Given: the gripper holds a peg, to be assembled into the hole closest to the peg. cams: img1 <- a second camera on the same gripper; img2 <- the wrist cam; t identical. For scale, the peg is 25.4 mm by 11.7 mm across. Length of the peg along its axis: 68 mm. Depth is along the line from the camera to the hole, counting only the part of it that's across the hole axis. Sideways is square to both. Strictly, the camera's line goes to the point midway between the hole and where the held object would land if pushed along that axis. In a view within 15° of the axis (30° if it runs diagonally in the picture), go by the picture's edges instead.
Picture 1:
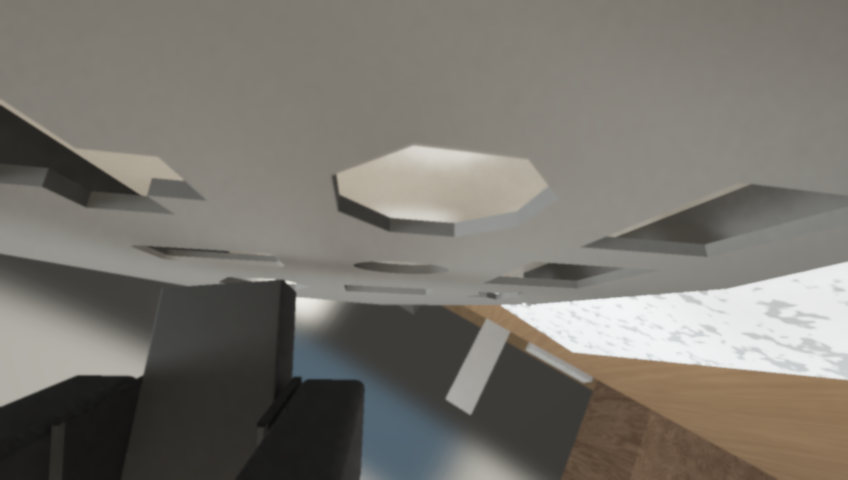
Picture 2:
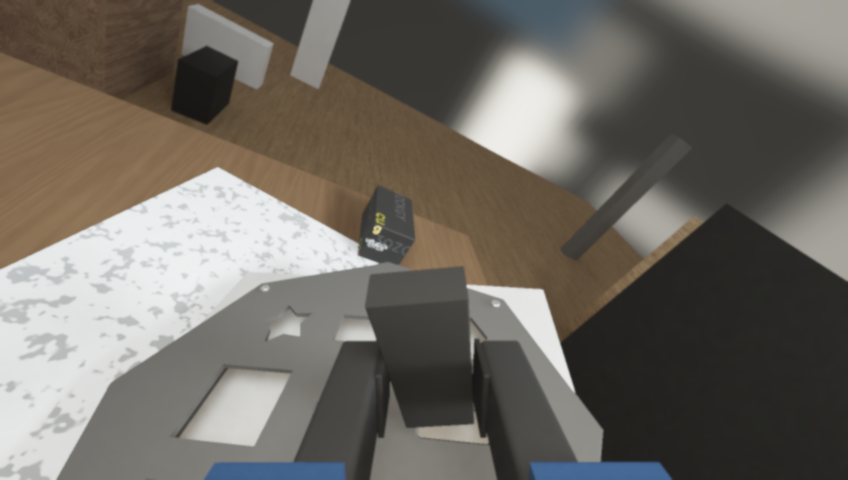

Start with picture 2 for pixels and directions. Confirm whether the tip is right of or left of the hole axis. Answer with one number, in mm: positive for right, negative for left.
-5.8

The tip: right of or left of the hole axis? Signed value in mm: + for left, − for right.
5.8

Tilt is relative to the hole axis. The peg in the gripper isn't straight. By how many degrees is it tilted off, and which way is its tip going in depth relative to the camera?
9°, tip away from the camera

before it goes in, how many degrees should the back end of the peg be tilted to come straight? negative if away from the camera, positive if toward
-9°

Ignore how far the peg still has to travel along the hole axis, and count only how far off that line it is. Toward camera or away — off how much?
0.9 mm toward the camera.

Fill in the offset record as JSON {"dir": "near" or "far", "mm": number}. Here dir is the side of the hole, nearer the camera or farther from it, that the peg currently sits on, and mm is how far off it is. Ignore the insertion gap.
{"dir": "near", "mm": 0.9}

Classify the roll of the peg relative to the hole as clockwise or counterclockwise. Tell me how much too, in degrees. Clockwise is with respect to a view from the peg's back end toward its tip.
counterclockwise, 6°

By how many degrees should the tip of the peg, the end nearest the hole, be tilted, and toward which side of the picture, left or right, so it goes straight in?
6° to the left

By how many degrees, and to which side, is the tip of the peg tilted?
6° to the right

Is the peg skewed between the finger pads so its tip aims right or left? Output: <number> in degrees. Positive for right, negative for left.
7
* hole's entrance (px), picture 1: (215, 257)
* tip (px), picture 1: (234, 290)
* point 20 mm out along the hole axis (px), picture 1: (197, 344)
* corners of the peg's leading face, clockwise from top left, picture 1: (160, 287), (283, 279), (297, 293), (190, 301)
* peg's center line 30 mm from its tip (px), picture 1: (216, 437)
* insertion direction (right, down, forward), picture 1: [0.02, -0.96, 0.28]
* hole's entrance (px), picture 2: (453, 421)
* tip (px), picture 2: (439, 410)
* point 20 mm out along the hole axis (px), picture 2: (456, 389)
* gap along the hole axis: 7.9 mm
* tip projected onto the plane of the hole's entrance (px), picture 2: (438, 422)
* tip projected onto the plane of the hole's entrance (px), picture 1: (240, 257)
